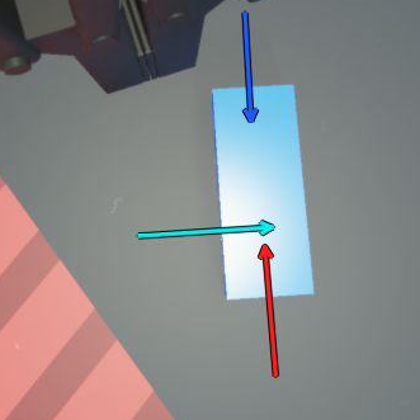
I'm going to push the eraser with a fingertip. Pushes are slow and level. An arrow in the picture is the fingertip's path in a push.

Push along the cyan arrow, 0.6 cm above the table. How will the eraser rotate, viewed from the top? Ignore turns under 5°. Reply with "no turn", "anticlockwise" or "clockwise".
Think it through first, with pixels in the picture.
The push goes from (139, 235) to (272, 227).
In the picture, it goes mostly right.
The center of mass is at (259, 190).
The push's line passes below the center of mass.
Pushing right, below the center of mass, turns it counterclockwise.
Answer: anticlockwise
